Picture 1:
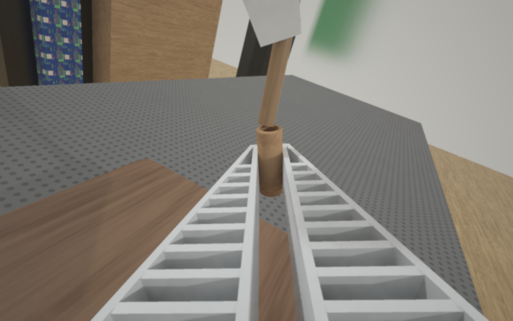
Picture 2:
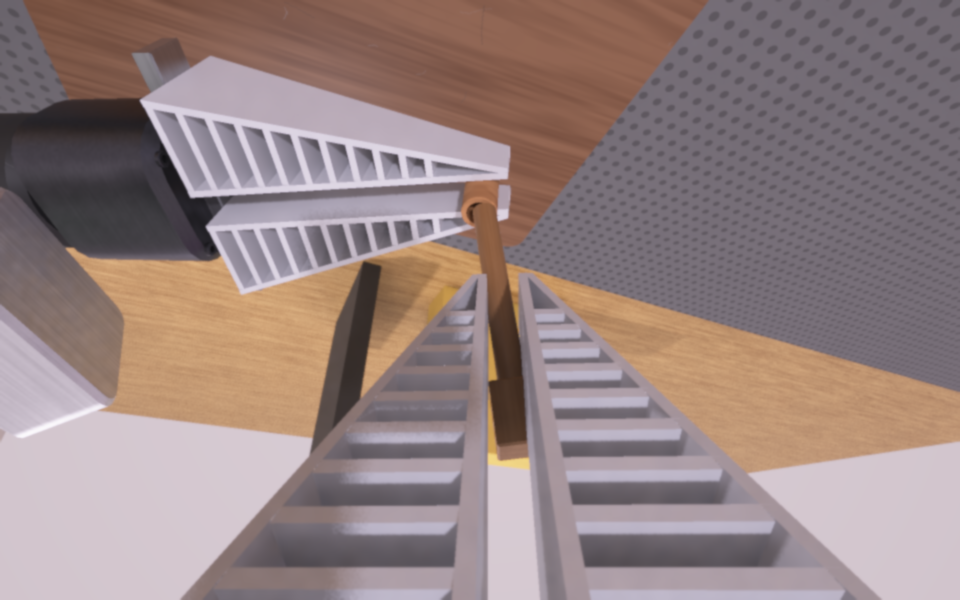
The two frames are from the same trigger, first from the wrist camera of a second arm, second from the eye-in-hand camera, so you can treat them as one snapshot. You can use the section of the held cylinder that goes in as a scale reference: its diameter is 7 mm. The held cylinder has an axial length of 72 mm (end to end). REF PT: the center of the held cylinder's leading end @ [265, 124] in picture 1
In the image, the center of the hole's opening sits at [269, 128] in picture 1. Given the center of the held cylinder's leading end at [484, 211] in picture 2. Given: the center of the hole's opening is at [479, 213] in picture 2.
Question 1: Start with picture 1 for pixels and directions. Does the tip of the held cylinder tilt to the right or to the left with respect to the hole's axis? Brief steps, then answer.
Tip at [265, 124]
30 mm back along its center line: [281, 49]
If it were straight, that would be at [263, 47]
The difference has a component of 18.3 px to the right
At about 2.64 px/mm, that's 18.3 / 2.64 = 6.9 mm
Its rear end leans asin(6.9 / 30) = 13° that way, so its tip points to the left
Answer: left

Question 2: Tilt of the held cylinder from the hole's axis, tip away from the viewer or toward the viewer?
toward

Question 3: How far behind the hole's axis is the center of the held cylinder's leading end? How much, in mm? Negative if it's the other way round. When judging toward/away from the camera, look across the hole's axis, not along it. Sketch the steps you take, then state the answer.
Picture 1: tip at [265, 124], hole at [269, 128]
Picture 2: tip at [484, 211], hole at [479, 213]
Let g be the gap along the axis, d the offset away from picture 1's camera, and s the offset to the right in picture 1
s ≈ -1.5 mm
In picture 1 it looks 1.6 mm out along the axis: 0.94 g + 0.35 d = 1.6
In picture 2 it looks 1.5 mm across the axis (right is positive): 0.99 d + 0.13 s = 1.5
Solving: g = 1.1 mm, d = 1.7 mm
Answer: 1.7

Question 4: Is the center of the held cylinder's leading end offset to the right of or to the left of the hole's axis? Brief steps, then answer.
Tip at [265, 124], hole at [269, 128]
Gap along the axis ≈ 1.1 mm
Pushed straight in, it lands at [265, 127]
Its miss has a component of 3.5 px to the left
Scale that way ≈ 2.36 px/mm
Offset = 3.5 / 2.36 = 1.5 mm
Answer: left
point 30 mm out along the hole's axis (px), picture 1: [267, 51]
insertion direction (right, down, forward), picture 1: [0.05, 0.89, 0.46]
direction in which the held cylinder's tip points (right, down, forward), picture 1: [-0.18, 0.93, 0.32]
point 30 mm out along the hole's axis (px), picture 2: [472, 277]
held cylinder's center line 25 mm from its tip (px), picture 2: [495, 278]
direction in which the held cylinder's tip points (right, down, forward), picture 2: [-0.11, -0.82, 0.56]
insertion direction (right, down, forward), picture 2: [0.06, -0.68, 0.73]
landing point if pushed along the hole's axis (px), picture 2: [484, 209]

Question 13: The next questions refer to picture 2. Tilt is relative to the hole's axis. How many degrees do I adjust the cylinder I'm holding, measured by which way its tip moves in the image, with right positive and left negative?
10°

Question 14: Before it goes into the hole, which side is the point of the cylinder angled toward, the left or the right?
It's angled toward the left.

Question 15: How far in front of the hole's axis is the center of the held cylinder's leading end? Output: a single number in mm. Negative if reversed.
1.7

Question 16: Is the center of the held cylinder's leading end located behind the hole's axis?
no
